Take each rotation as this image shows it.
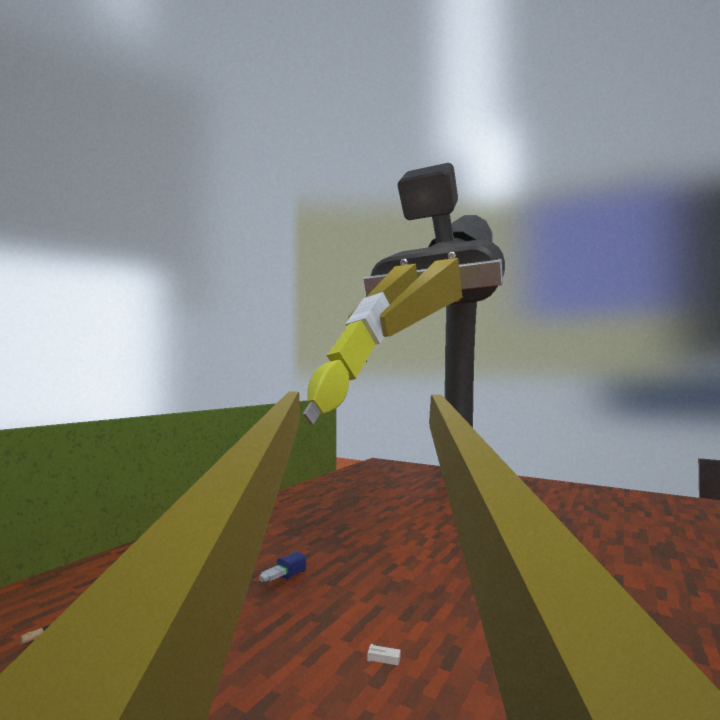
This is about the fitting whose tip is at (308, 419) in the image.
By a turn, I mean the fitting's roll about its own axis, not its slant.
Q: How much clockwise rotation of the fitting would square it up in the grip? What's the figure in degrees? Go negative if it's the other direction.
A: 12.8
